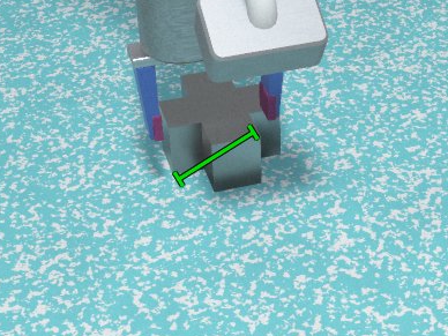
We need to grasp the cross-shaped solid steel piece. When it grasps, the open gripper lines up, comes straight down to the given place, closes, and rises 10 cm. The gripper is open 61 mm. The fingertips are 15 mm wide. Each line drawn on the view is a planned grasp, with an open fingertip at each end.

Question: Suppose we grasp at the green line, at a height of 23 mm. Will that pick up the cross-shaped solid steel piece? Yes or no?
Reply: No
